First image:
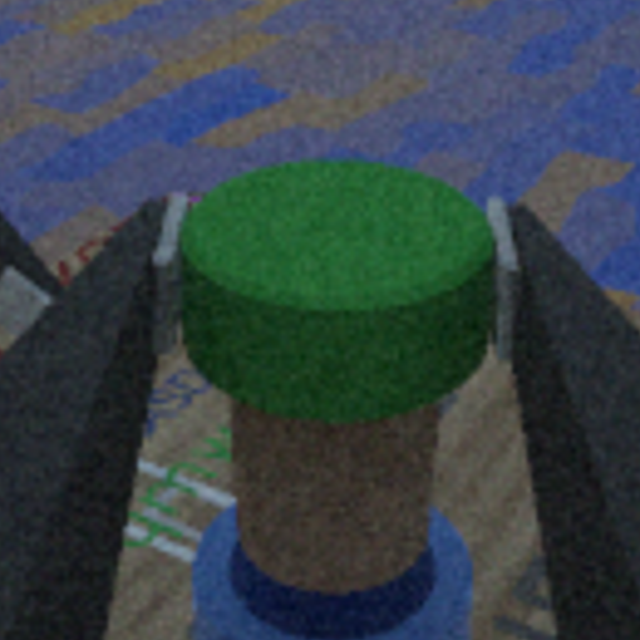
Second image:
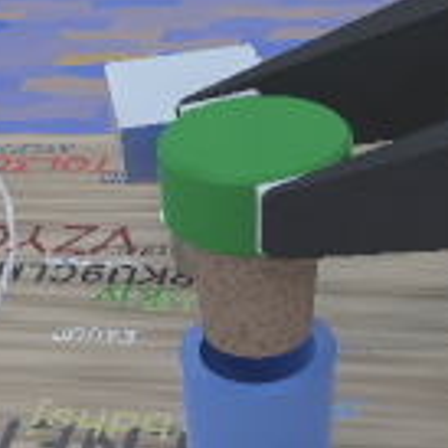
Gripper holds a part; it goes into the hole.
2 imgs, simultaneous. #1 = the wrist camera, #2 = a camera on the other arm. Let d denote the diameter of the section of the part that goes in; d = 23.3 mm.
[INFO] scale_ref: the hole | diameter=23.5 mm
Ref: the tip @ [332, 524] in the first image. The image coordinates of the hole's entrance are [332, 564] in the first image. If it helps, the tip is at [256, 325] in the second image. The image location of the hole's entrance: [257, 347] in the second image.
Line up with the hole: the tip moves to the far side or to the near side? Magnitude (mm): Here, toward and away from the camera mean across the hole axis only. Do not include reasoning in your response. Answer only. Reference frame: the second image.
0 mm
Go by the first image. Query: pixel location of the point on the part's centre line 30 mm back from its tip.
[335, 286]
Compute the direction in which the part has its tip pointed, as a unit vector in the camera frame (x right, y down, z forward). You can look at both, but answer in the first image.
[-0.01, 0.96, 0.29]
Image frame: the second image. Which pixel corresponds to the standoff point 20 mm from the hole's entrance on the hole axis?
[255, 257]
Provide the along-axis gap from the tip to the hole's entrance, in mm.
5 mm
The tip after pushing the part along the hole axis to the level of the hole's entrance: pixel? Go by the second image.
[257, 347]
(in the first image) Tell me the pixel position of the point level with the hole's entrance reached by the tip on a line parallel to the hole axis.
[332, 564]
